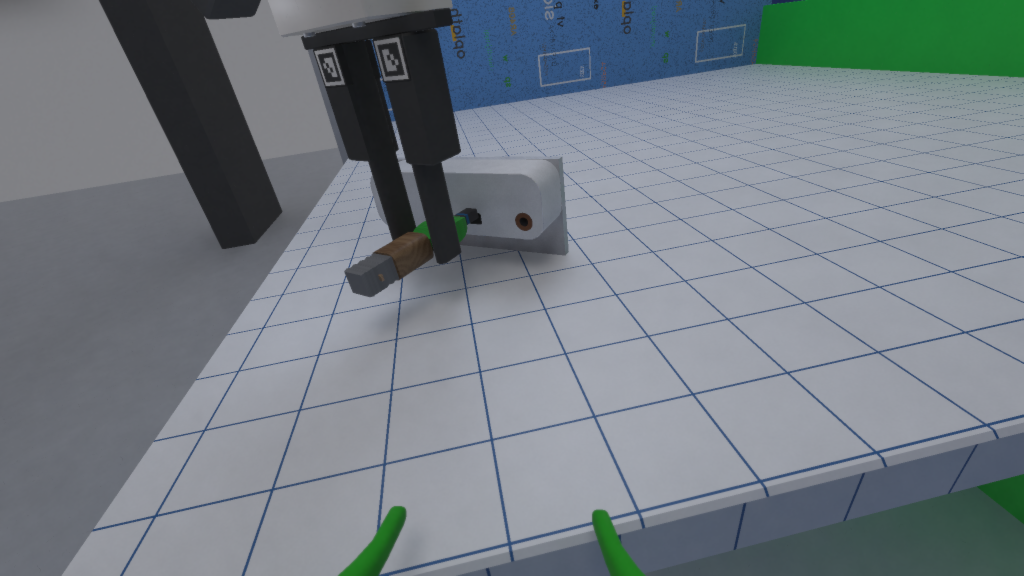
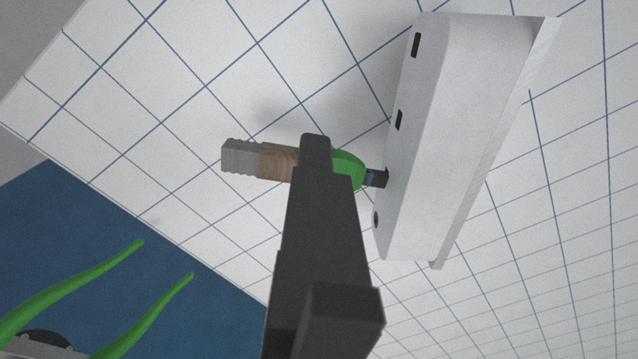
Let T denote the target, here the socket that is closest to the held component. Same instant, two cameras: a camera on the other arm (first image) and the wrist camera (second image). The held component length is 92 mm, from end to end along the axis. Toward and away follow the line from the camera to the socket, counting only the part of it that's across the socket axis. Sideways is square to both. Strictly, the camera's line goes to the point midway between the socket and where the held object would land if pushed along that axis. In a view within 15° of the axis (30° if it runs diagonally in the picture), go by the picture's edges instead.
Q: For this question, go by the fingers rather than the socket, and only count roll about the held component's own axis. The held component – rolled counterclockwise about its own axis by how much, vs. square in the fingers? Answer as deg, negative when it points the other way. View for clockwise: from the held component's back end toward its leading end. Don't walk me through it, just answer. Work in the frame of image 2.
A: +3
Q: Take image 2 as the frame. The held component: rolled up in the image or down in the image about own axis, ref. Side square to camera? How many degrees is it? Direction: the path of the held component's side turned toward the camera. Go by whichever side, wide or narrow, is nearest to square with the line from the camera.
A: Unclear from this view: probably between 1° down and 32° down. A closer look or another angle would help.
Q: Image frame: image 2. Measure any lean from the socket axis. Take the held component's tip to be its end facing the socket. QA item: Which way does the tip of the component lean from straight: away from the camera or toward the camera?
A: The tip leans 3° away from the camera.
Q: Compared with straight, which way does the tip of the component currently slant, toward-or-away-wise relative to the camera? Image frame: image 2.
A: Away from the camera
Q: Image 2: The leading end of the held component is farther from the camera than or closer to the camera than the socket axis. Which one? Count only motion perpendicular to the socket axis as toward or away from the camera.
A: closer
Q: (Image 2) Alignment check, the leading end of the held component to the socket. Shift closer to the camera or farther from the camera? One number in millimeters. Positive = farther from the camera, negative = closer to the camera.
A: +3.6
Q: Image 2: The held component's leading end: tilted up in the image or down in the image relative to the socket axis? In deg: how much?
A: 8° down
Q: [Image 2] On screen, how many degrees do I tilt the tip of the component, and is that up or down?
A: 8°, up
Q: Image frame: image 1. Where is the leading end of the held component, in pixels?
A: (472, 212)
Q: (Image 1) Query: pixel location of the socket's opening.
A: (474, 218)
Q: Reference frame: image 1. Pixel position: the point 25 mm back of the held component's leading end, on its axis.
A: (446, 229)
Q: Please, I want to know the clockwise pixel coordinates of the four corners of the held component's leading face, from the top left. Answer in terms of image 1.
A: (466, 207), (476, 208), (478, 217), (468, 216)
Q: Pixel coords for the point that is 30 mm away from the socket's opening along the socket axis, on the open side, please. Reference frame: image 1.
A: (448, 237)
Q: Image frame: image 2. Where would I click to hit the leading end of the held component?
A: (385, 180)
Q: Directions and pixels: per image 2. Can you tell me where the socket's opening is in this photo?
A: (385, 176)
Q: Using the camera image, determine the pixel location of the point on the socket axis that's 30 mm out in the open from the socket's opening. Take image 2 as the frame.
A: (335, 175)
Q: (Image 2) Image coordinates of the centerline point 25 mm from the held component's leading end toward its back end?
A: (343, 173)
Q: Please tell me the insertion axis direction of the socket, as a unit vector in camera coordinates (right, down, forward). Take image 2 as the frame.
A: [1.00, 0.02, 0.05]
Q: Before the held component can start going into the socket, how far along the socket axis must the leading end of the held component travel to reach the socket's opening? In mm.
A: 1.1 mm
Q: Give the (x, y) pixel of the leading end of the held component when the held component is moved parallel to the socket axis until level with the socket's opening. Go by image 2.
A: (387, 180)
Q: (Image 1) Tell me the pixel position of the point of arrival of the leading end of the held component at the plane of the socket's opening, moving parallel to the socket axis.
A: (473, 212)
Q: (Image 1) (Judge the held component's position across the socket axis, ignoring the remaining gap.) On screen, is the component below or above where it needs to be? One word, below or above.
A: above
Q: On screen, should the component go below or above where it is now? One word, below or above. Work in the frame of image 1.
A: below
